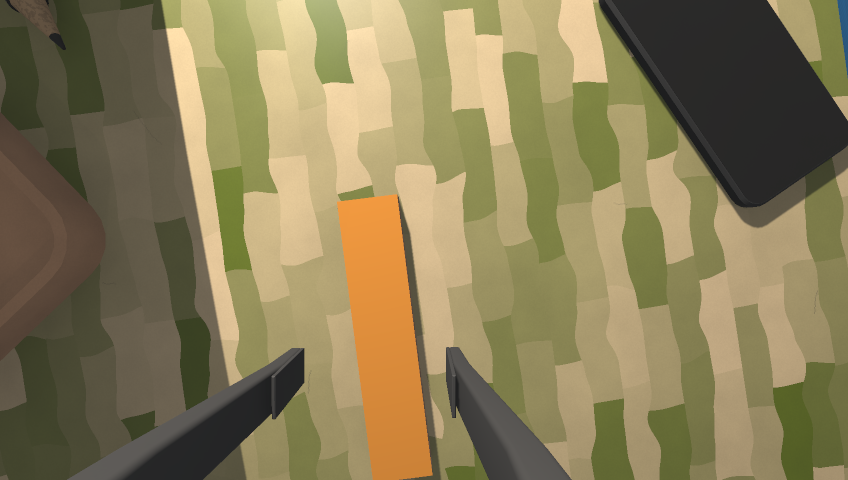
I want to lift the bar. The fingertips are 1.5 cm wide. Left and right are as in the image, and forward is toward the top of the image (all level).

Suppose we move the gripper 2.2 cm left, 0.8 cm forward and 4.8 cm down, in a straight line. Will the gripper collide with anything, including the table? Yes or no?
Yes

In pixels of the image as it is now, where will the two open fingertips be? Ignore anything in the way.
[292, 320] and [401, 319]

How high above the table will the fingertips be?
-0.1 cm
